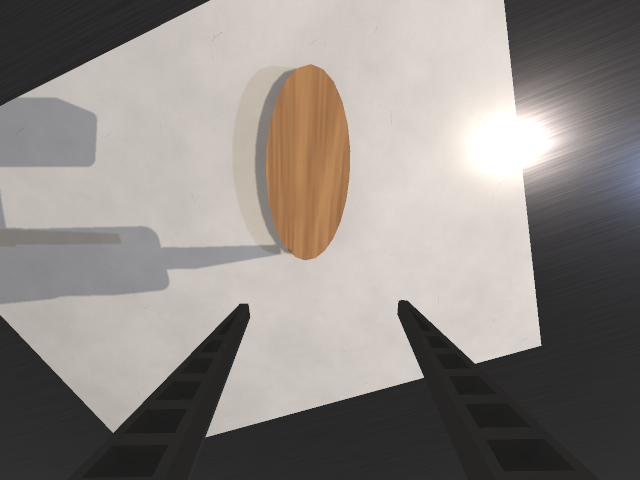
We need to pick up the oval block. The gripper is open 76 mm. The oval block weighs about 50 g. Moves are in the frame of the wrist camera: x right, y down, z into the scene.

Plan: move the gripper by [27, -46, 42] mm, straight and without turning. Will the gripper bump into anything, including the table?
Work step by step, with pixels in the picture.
Path of the gripper's tip: [323, 308] to [363, 223]
Height above the table: 93 mm to 38 mm
Nothing is in the way.
Answer: No
